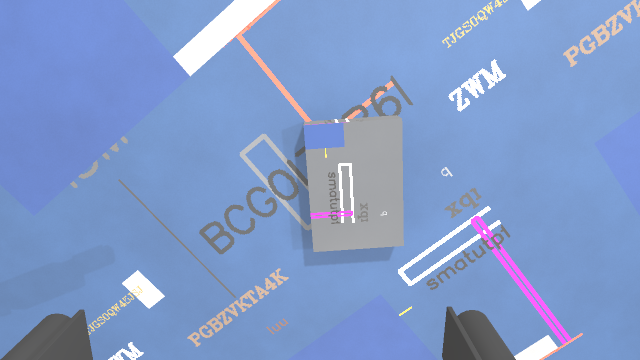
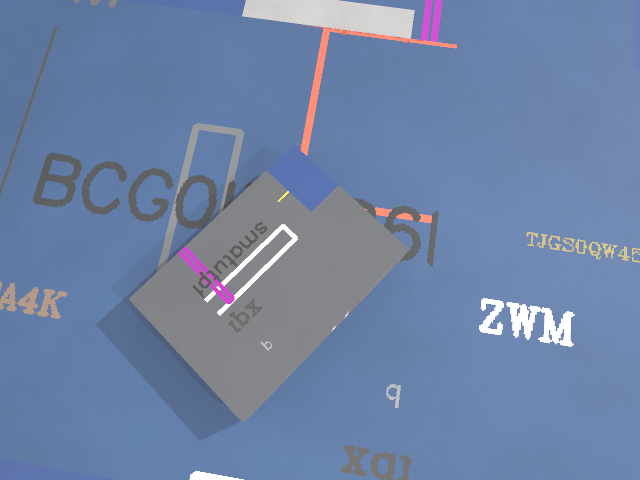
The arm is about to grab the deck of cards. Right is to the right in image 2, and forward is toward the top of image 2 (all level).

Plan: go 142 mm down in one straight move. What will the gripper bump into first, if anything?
Nothing
